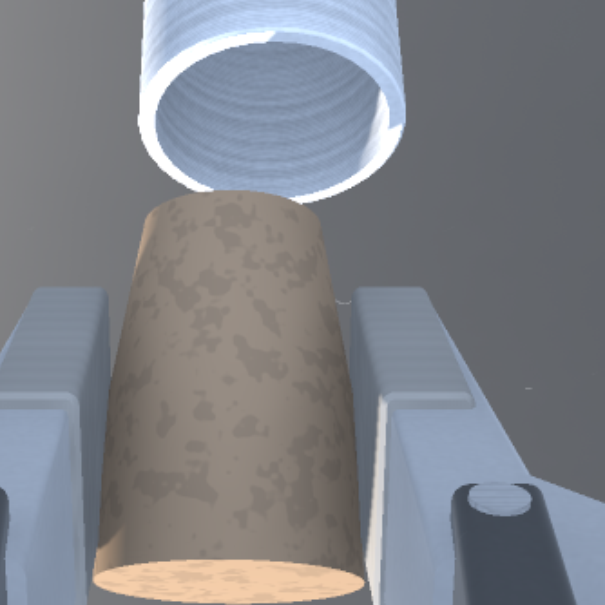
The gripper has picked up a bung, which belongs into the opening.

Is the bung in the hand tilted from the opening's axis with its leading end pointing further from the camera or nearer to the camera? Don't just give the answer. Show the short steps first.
Leading end at [232, 227]
30 mm back along its center line: [229, 479]
If it were straight, that would be at [233, 456]
The difference has a component of 29.6 px further from the camera
At about 4.29 px/mm, that's 29.6 / 4.29 = 6.9 mm
Its tail end leans asin(6.9 / 30) = 13° that way, so its leading end points nearer to the camera
Final answer: nearer

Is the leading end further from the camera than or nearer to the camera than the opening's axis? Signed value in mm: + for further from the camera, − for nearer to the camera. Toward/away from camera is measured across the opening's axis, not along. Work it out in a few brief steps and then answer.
Leading end at [232, 227], opening at [272, 125]
Gap along the axis ≈ 10.6 mm
Pushed straight in, it lands at [232, 158]
Its miss has a component of 31.5 px further from the camera
Scale that way ≈ 5.5 px/mm
Offset = 31.5 / 5.5 = 5.7 mm
Final answer: 5.7

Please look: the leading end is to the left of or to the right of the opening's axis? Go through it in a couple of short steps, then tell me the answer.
Leading end at [232, 227], opening at [272, 125]
Gap along the axis ≈ 10.6 mm
Pushed straight in, it lands at [232, 158]
Its miss has a component of 39.8 px to the left
Scale that way ≈ 8.36 px/mm
Offset = 39.8 / 8.36 = 4.8 mm
Final answer: left

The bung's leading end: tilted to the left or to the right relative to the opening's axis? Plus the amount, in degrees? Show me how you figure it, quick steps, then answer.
Leading end at [232, 227]
30 mm back along its center line: [229, 479]
If it were straight, that would be at [233, 456]
The difference has a component of 4.5 px to the left
At about 9.34 px/mm, that's 4.5 / 9.34 = 0.5 mm
Its tail end leans asin(0.5 / 30) = 1° that way, so its leading end points to the right
Final answer: right, 1°
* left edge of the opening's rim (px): [155, 127]
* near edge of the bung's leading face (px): [230, 189]
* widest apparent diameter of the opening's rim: 234 px
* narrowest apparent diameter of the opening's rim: 156 px
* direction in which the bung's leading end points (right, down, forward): [0.01, -0.94, 0.35]
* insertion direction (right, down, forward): [0.00, -0.83, 0.56]
